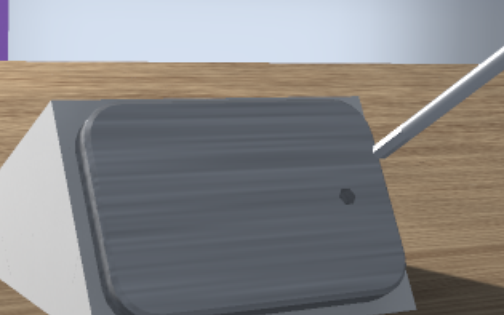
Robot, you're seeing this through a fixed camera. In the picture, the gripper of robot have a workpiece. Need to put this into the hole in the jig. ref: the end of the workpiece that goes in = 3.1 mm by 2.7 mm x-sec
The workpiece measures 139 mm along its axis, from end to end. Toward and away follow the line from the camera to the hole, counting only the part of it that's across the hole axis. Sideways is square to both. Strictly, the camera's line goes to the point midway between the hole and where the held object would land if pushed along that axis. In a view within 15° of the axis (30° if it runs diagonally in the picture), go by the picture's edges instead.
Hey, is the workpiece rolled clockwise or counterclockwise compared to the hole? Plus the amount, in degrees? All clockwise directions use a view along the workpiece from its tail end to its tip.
Can't tell exactly from this view: probably between 18° clockwise and 12° counterclockwise. A closer look or another angle would help.
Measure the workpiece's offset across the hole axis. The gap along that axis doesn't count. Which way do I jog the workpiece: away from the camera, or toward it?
away
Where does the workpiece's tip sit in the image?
(378, 152)
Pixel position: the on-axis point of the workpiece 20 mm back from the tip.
(440, 105)
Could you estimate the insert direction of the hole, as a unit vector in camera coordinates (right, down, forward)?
[-0.50, 0.39, 0.78]
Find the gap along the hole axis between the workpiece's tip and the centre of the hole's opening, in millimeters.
16
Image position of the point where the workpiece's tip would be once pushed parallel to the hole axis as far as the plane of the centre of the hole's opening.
(335, 186)
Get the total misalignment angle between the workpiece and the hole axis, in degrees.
0
